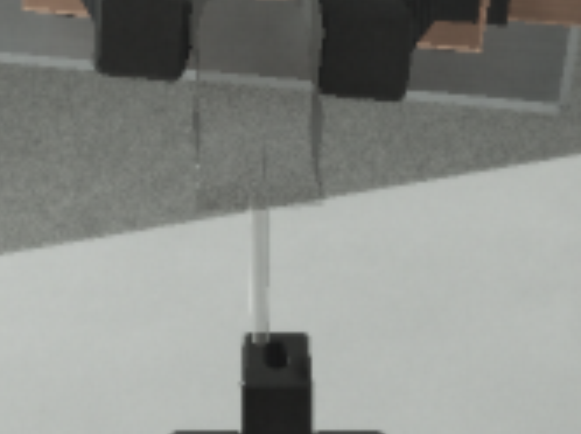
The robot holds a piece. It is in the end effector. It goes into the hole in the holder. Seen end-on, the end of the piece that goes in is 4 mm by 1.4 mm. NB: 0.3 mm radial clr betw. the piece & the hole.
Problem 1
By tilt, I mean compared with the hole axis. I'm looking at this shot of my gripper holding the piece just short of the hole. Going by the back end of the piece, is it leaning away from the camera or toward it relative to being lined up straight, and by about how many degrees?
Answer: Away from the camera, 2.8°
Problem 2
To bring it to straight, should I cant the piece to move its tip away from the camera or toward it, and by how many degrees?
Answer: Tip away from the camera, 2.8°
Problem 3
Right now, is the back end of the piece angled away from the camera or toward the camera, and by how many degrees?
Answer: Away from the camera, 2.8 degrees
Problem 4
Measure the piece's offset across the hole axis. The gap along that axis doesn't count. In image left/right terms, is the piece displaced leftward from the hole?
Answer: Yes
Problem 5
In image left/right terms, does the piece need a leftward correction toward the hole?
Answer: No
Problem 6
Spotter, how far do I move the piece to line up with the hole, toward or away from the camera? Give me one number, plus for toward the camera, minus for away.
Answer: -1.4 mm
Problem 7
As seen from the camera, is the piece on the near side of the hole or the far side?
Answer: near
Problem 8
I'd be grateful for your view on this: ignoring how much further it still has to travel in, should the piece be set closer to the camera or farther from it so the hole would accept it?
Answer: farther
